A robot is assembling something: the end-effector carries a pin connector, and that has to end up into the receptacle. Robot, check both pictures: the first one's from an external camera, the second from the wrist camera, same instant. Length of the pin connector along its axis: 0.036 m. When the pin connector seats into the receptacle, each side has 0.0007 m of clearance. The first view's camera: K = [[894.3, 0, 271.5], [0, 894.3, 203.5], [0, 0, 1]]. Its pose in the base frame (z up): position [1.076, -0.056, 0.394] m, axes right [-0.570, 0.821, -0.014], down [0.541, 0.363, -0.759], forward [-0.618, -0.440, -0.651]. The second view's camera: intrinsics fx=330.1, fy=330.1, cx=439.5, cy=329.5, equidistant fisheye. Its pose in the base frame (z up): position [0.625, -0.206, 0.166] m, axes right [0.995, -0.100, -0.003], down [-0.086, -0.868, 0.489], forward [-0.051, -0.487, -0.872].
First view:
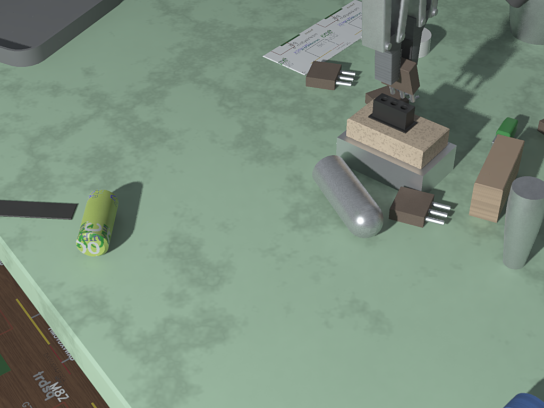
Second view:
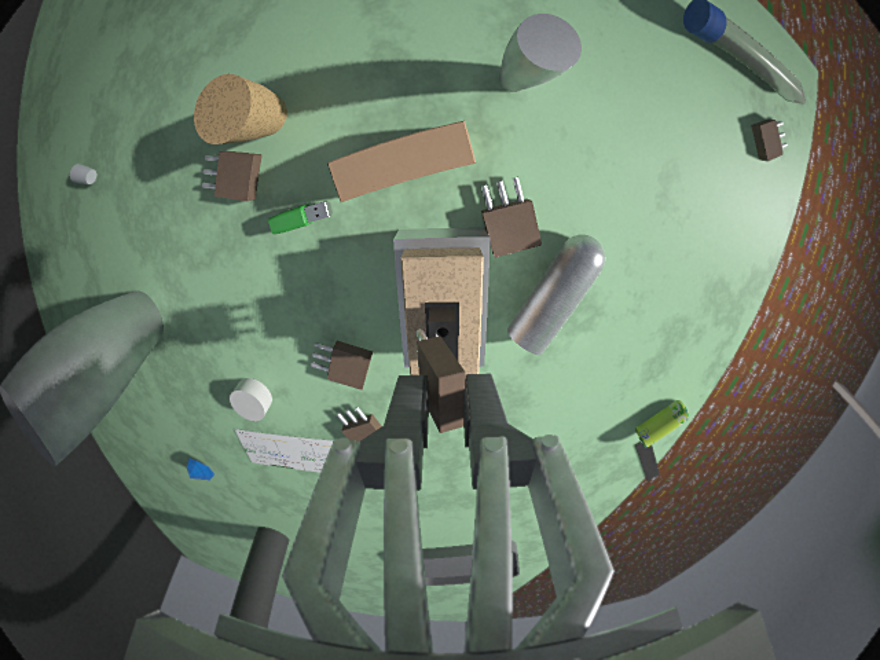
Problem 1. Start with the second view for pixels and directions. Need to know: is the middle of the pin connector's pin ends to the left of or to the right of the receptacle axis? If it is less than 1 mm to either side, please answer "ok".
Left
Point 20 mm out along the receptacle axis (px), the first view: (396, 78)
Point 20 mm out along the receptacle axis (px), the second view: (442, 379)
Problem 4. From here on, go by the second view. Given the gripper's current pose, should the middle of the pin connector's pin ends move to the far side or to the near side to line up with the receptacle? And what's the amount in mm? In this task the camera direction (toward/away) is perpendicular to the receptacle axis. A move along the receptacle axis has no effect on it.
0.3 mm to the far side
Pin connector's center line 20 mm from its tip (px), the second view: (436, 377)
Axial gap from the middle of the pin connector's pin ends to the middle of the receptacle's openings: 0.8 mm
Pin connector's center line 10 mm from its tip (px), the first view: (401, 87)
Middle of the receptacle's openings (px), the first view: (394, 103)
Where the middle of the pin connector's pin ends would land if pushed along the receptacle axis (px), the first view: (402, 97)
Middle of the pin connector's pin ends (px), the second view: (420, 349)
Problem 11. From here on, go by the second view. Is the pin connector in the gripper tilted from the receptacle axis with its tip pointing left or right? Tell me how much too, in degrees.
20 degrees left
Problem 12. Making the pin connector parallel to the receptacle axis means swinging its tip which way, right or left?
Right
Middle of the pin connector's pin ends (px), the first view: (402, 96)
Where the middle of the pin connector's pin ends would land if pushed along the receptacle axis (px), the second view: (420, 348)
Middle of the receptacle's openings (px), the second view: (442, 350)
